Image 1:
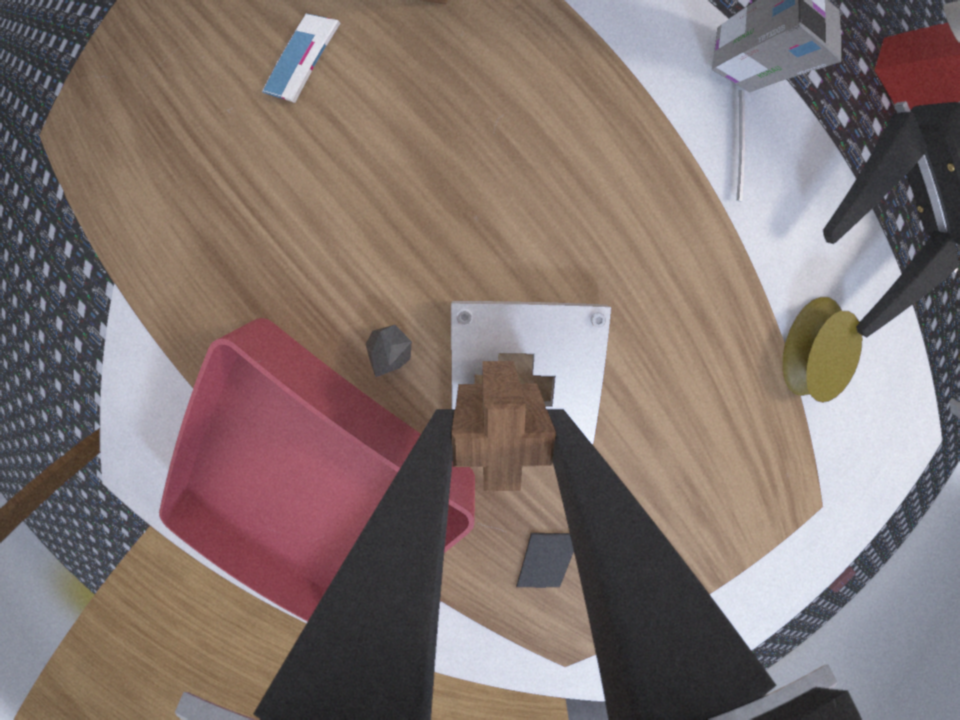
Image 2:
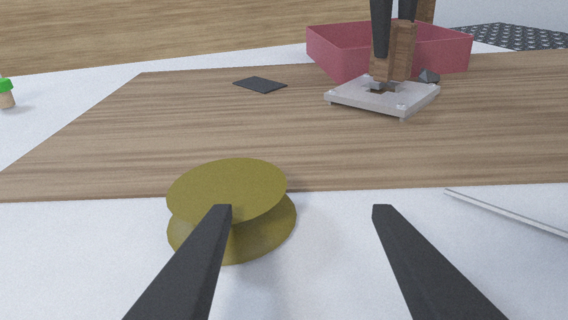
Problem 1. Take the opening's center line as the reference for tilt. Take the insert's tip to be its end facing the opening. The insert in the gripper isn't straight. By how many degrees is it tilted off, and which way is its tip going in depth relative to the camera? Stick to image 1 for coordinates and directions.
2°, tip away from the camera
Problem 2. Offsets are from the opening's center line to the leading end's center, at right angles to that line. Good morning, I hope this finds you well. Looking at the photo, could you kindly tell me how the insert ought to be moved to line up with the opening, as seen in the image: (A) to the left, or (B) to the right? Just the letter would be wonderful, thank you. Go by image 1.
B
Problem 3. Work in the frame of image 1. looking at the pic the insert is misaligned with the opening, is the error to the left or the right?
to the left
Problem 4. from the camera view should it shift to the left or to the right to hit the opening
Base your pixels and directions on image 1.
to the right
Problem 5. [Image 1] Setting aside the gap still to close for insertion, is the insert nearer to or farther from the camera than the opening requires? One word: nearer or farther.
nearer
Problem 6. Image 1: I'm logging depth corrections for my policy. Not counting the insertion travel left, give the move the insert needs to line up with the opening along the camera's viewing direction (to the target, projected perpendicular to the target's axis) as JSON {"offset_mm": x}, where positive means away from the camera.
{"offset_mm": 1.9}
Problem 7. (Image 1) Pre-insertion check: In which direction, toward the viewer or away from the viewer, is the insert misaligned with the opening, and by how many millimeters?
Toward the viewer, 1.9 mm
